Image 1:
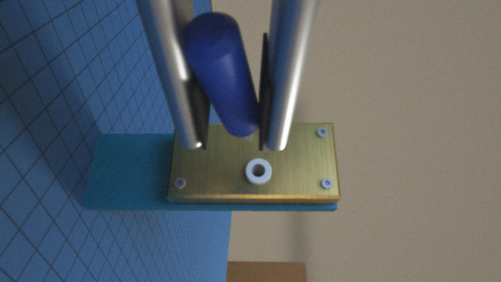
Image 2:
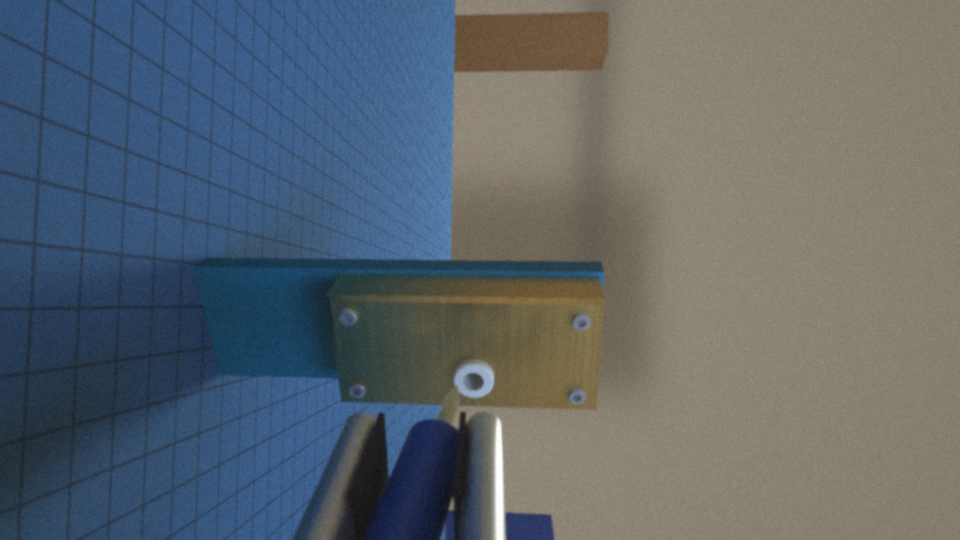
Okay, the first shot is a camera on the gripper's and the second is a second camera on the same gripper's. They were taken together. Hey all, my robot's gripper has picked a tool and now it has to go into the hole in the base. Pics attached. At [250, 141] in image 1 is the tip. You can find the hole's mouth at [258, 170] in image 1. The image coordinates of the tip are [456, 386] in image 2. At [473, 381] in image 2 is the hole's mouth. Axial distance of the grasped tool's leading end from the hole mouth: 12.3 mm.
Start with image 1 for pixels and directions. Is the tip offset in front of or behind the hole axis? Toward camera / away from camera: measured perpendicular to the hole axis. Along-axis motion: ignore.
behind
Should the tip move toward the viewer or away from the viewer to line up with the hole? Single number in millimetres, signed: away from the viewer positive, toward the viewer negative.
-7
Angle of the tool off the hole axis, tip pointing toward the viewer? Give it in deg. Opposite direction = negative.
-1
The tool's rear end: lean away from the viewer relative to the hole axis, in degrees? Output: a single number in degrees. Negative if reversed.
-1
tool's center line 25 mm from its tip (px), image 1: [238, 110]
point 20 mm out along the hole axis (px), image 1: [257, 151]
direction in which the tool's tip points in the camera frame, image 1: [0.15, 0.36, 0.92]
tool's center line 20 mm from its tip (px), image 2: [435, 445]
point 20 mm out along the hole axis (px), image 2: [465, 433]
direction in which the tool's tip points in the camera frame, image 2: [0.18, -0.44, 0.88]
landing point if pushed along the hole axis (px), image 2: [462, 357]
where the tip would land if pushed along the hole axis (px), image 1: [251, 153]
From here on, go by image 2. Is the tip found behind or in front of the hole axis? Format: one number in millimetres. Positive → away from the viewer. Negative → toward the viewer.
-7
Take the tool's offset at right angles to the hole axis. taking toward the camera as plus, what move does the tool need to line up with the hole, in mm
-7 mm
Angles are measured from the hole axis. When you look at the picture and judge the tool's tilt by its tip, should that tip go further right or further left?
The tip should go further left.
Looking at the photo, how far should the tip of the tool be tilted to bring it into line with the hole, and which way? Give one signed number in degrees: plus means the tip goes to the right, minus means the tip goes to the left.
-6°
